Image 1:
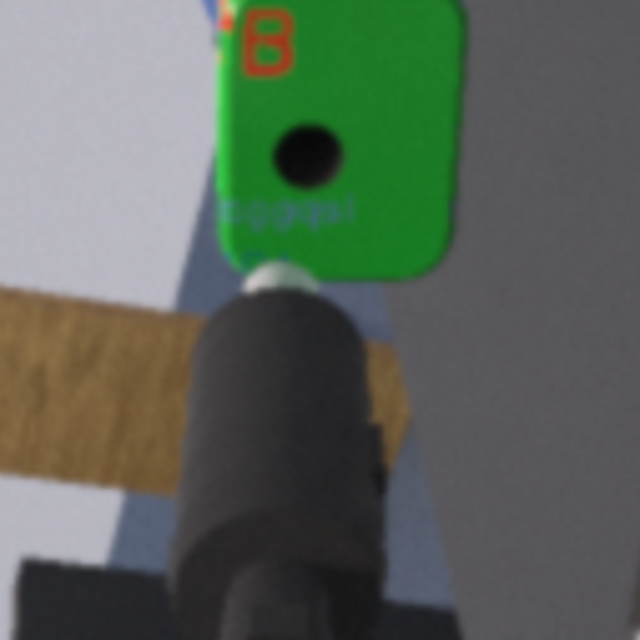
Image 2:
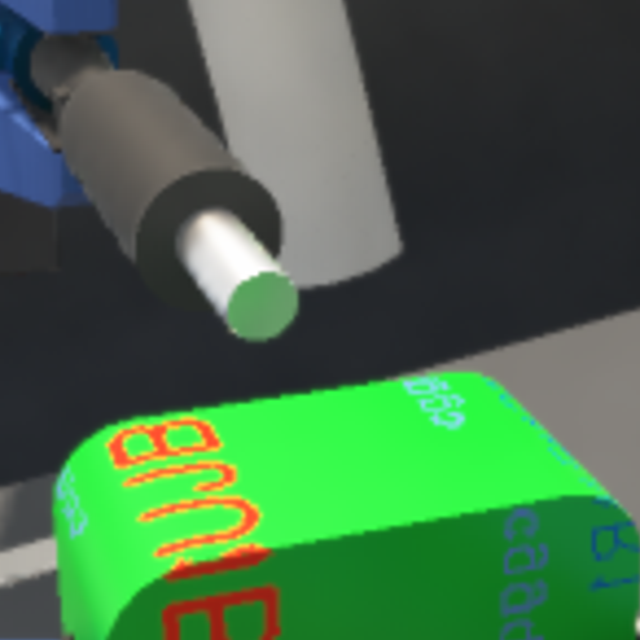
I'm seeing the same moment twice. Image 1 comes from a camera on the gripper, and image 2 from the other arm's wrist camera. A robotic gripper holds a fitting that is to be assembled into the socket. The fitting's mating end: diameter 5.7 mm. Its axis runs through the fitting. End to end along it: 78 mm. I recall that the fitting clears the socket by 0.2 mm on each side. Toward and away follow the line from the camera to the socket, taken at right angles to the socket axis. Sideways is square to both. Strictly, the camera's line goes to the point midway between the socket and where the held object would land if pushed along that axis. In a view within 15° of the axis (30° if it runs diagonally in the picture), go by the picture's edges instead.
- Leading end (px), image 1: (280, 296)
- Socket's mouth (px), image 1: (308, 157)
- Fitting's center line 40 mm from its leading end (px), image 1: (277, 583)
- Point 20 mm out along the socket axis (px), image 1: (324, 254)
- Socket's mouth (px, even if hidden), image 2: (324, 500)
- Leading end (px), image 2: (262, 306)
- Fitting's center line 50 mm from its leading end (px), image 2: (97, 101)
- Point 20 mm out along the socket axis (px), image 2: (238, 365)
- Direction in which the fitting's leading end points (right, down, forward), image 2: [0.38, 0.39, -0.84]
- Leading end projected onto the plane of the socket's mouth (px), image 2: (363, 443)
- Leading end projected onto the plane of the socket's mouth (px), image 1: (268, 183)
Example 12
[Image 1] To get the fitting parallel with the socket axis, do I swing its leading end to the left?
Yes
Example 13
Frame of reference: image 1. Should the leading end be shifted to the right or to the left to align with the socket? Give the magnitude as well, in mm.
Right, 3.7 mm
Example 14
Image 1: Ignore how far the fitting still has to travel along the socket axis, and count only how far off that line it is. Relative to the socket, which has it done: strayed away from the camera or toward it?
away
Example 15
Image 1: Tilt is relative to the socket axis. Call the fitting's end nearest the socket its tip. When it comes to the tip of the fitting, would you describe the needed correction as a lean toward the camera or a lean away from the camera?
Toward
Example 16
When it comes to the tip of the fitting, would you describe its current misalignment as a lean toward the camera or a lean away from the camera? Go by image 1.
Away
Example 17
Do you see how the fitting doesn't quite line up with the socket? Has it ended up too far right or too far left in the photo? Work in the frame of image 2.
It's ended up too far right.
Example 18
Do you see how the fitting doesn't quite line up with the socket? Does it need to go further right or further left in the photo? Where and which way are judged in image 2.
It needs to go further left.
